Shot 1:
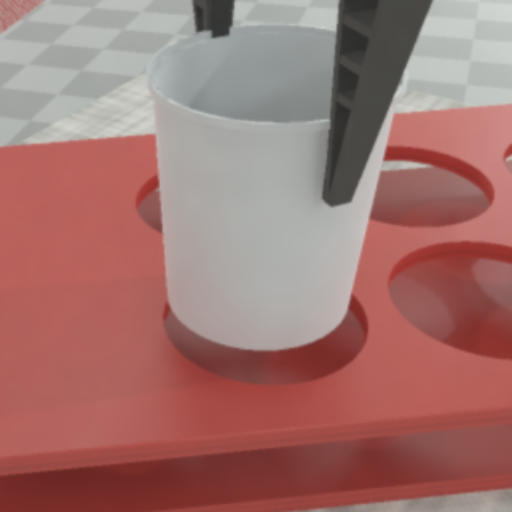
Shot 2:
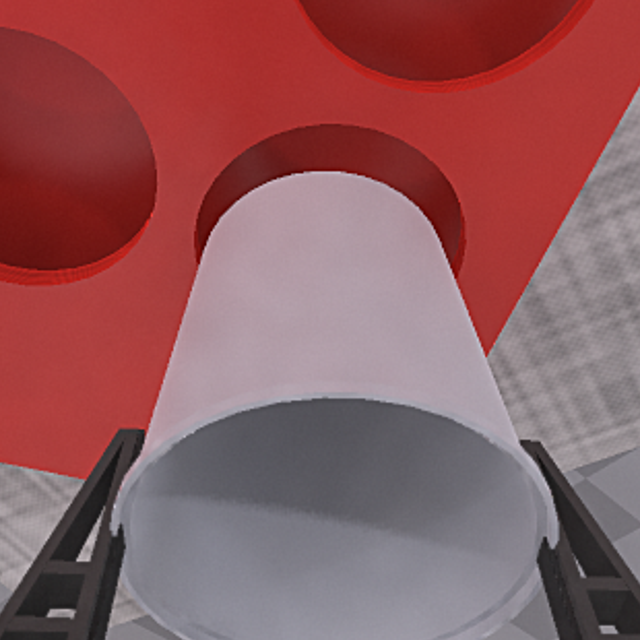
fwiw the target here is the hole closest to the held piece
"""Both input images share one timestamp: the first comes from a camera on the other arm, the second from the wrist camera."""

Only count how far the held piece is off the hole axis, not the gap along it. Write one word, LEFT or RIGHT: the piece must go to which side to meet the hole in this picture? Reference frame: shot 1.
RIGHT

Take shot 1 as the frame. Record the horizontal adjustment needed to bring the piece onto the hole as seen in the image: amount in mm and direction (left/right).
2.8 mm right

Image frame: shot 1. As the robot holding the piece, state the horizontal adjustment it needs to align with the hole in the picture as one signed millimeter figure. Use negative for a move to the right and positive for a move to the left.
-2.8 mm
